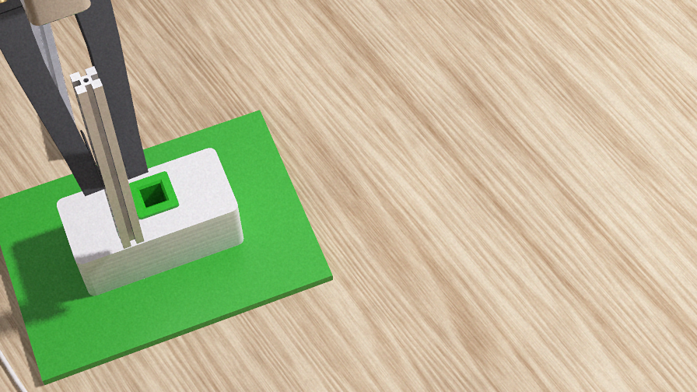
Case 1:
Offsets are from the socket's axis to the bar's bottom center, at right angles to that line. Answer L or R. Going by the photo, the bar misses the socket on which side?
L
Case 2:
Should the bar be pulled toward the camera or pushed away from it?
pushed
